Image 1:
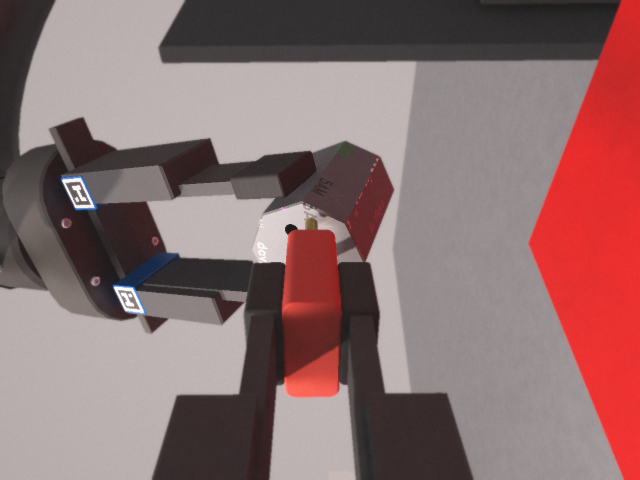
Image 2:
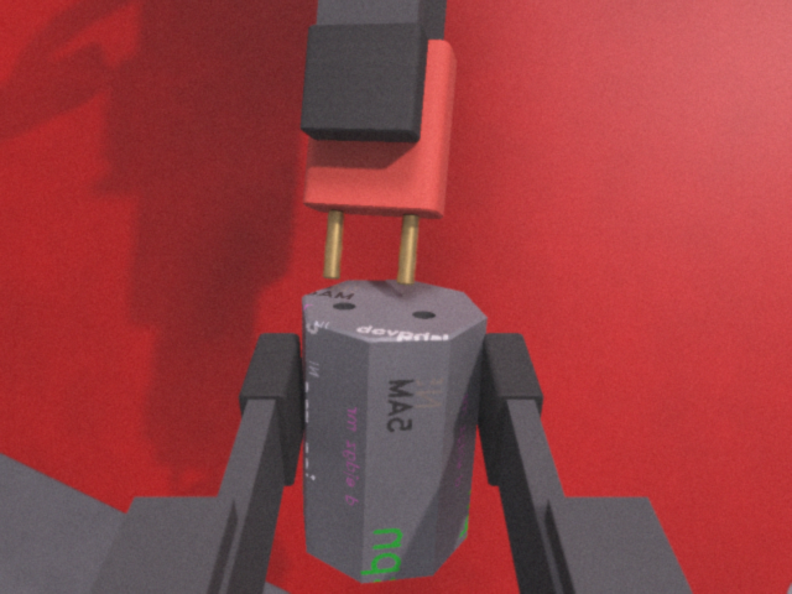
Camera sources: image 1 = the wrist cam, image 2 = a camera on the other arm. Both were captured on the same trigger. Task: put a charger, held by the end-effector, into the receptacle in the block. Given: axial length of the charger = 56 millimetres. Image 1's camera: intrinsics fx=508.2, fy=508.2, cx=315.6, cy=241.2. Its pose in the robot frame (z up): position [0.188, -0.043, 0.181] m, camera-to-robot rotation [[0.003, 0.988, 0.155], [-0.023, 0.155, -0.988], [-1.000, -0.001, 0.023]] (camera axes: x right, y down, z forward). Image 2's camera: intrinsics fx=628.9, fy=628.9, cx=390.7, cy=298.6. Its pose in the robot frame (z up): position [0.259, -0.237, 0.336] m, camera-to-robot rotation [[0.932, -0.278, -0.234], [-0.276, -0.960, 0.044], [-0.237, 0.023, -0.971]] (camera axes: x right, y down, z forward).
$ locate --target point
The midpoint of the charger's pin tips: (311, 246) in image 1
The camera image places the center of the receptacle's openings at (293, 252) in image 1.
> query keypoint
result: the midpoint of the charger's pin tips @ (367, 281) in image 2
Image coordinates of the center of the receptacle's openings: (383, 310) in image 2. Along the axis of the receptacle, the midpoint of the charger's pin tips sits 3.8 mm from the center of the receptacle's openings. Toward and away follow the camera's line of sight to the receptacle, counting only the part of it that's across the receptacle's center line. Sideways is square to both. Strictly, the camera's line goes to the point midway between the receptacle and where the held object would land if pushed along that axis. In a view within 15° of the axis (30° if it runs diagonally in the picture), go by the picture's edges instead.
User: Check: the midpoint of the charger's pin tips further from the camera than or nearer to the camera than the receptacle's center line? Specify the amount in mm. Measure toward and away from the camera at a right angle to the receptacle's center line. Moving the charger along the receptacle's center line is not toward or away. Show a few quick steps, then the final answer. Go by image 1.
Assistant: Image 1: tip at (311, 246), receptacle at (293, 252)
Image 2: tip at (367, 281), receptacle at (383, 310)
Let g be the gap along the axis, d the offset away from image 1's camera, and s the offset to the right in image 1
s ≈ 4.4 mm
In image 1 it looks -5.2 mm out along the axis: 0.62 g + 0.78 d - 0.01 s = -5.2
In image 2 it looks 6.9 mm out along the axis: 0.94 g - 0.22 d + 0.25 s = 6.9
Solving: g = 3.9 mm, d = -9.7 mm
Answer: 9.7 mm nearer
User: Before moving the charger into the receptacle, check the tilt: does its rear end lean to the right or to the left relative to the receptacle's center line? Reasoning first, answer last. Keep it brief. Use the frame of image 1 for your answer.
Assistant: Tip at (311, 246)
50 mm back along its center line: (311, 338)
If it were straight, that would be at (257, 337)
The difference has a component of 46.0 px to the right
At about 3.59 px/mm, that's 46.0 / 3.59 = 12.8 mm
Its rear end leans asin(12.8 / 50) = 15° that way, so its tip points to the left
Answer: right
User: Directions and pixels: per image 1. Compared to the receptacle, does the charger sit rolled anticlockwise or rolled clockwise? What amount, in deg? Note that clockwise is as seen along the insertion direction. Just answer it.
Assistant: 3° clockwise
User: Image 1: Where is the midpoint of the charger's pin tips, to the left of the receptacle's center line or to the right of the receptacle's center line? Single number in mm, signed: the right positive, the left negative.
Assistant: 4.4
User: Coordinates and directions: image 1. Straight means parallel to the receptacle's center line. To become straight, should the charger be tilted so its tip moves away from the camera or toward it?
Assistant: It should be tilted so its tip moves toward the camera.
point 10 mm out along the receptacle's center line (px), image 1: (284, 266)
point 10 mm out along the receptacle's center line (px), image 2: (385, 269)
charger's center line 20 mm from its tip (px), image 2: (374, 200)
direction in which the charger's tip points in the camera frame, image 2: [-0.09, 1.00, 0.01]
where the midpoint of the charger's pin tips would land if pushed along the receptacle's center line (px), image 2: (367, 296)
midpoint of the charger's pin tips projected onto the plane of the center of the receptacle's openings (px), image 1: (314, 240)
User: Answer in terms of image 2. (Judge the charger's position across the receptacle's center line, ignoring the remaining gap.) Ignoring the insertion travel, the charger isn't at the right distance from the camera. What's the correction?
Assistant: Bring it closer to the camera.
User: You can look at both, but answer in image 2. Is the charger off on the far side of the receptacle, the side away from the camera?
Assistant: Yes
